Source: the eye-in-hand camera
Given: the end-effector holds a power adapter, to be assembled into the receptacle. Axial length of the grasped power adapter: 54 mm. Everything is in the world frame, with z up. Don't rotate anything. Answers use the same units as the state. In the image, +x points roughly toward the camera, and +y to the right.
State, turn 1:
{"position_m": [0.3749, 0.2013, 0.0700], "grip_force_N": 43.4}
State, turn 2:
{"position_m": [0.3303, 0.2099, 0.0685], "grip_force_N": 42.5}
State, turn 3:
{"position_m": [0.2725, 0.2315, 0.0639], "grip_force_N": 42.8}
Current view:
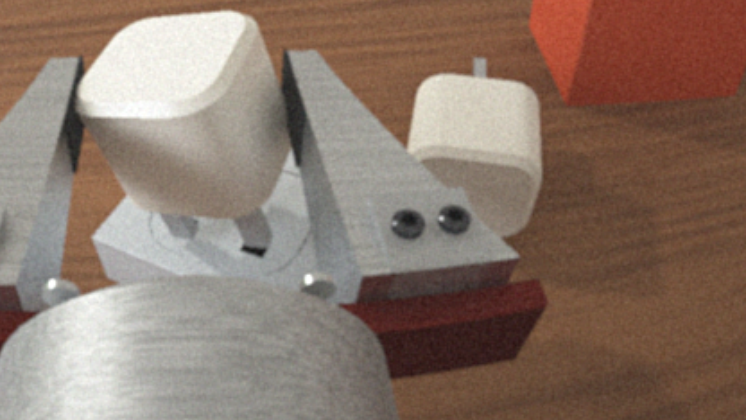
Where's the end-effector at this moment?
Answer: [0.2725, 0.2315, 0.0639]
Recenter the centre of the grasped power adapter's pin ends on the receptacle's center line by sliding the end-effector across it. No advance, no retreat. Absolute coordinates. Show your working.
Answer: Now at [0.2725, 0.2315, 0.0639]
Move by [-0.0044, 0.0002, 0.0000]
x: 0.2725 - 0.0044 = 0.2681
y: 0.2315 + 0.0002 = 0.2317
z: 0.0639 + 0.0000 = 0.0639
Answer: [0.2681, 0.2317, 0.0639]
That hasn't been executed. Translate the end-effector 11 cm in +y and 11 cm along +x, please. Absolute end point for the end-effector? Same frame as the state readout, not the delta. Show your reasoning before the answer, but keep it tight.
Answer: Now at [0.2725, 0.2315, 0.0639]
Move by [0.1100, 0.1100, 0.0000]
x: 0.2725 + 0.1100 = 0.3825
y: 0.2315 + 0.1100 = 0.3415
z: 0.0639 + 0.0000 = 0.0639
Answer: [0.3825, 0.3415, 0.0639]
